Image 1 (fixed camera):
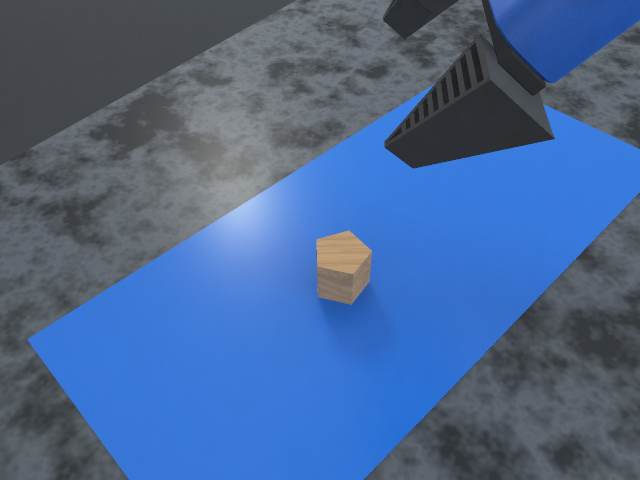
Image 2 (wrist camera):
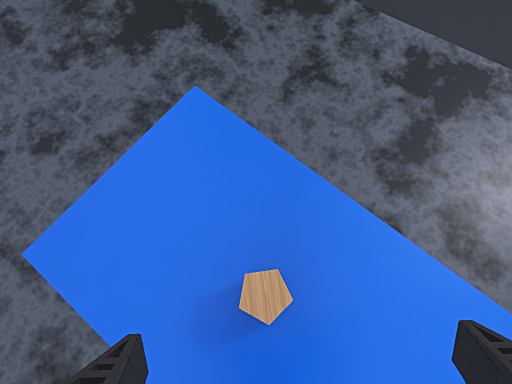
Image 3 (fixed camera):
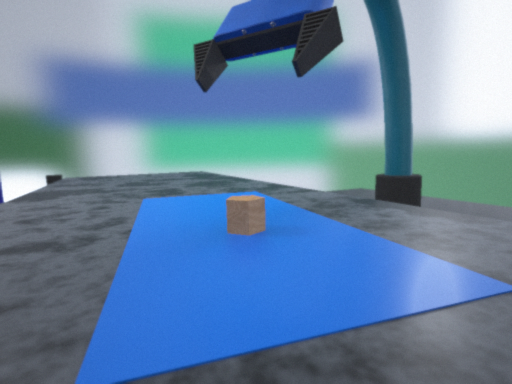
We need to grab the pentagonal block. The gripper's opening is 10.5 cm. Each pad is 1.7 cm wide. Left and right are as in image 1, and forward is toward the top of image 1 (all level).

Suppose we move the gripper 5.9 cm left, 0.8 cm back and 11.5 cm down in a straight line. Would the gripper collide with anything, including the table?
No.
